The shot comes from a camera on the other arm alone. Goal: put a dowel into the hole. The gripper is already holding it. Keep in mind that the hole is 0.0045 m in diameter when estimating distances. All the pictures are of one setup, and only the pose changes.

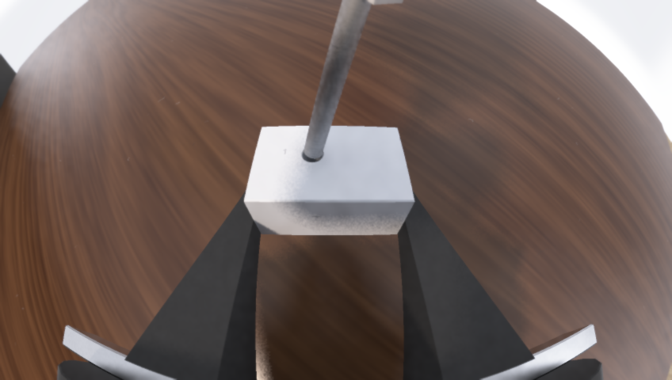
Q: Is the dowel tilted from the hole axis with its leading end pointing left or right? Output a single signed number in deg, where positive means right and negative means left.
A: -13
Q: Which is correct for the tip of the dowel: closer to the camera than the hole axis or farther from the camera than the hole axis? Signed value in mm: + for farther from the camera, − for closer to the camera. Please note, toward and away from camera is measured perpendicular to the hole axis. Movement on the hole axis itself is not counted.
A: 0.0
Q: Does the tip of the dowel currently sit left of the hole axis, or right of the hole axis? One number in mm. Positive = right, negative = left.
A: 0.1
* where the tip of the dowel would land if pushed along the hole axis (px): x=312, y=154

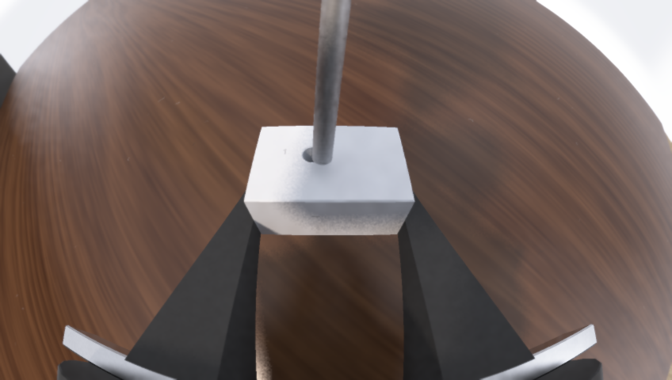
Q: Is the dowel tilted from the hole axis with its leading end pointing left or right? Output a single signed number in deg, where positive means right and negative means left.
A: -5
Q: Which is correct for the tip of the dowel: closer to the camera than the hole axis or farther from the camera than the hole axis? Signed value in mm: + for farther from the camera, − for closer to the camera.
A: -3.5
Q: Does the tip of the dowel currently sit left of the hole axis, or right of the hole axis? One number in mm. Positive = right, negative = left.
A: 1.9
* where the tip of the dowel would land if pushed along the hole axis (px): x=322, y=165

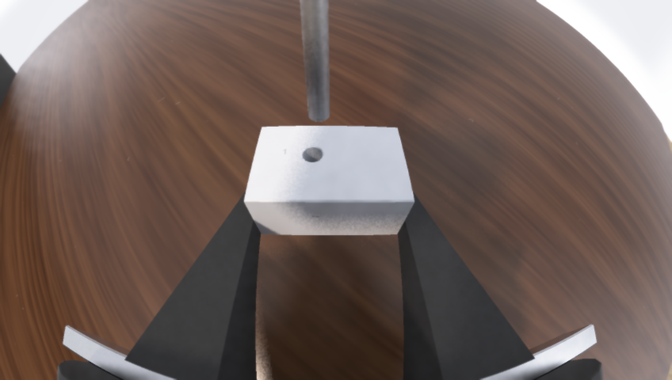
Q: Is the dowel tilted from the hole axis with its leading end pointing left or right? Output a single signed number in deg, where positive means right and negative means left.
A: 1
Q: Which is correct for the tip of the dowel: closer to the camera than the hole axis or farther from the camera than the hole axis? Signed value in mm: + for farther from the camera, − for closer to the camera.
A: 1.1
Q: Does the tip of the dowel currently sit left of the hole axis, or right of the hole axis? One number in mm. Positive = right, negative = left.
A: 1.7
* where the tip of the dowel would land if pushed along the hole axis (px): x=320, y=150
